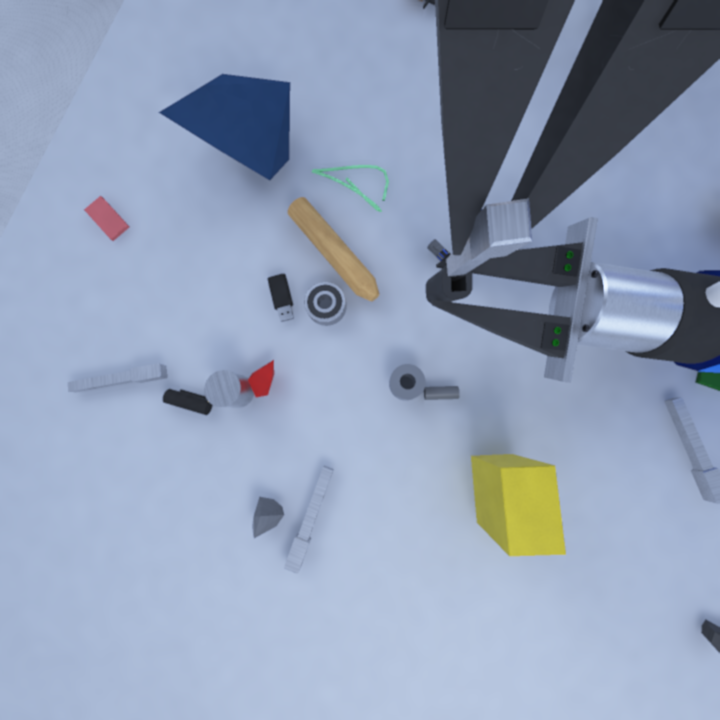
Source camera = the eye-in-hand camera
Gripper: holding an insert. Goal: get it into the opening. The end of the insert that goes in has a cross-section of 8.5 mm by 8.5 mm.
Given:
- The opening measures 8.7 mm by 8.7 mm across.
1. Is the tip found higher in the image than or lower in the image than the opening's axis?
Higher

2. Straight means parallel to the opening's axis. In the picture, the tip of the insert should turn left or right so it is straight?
left

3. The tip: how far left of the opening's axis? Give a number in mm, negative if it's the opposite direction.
+7.7

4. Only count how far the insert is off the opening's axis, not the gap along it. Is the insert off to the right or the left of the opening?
It's off to the left.

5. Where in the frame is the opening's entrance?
(458, 283)

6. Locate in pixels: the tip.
(455, 266)

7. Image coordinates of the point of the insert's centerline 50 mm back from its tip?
(481, 245)

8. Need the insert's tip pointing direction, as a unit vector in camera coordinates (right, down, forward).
[0.07, -0.10, 0.99]

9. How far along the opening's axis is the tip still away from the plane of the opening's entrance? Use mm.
Hard to tell when looking along the axis: about 7 to 30 mm. A look from the side would help.

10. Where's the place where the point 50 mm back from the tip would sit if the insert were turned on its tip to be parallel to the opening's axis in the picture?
(486, 246)

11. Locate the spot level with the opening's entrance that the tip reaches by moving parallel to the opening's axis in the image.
(445, 273)
